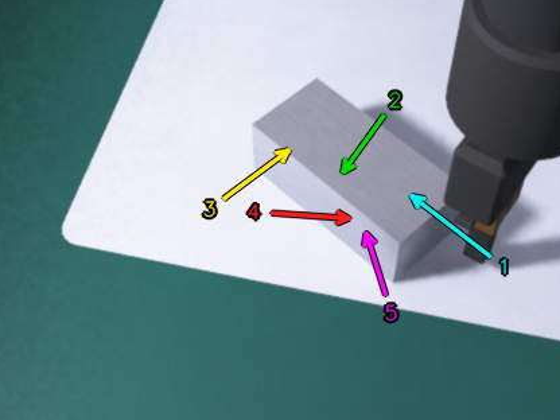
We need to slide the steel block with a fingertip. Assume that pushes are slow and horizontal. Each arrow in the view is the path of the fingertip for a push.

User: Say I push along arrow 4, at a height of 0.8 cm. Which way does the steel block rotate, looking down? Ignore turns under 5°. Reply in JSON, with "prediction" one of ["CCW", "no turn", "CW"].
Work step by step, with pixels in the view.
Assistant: The push goes from (272, 213) to (348, 218).
In the view, it goes mostly right.
The center of mass is at (353, 177). Projected to the push's height, it's at (352, 191).
The push's line passes below the center of mass.
Pushing right, below the center of mass, turns it counterclockwise.
Answer: {"prediction": "CCW"}
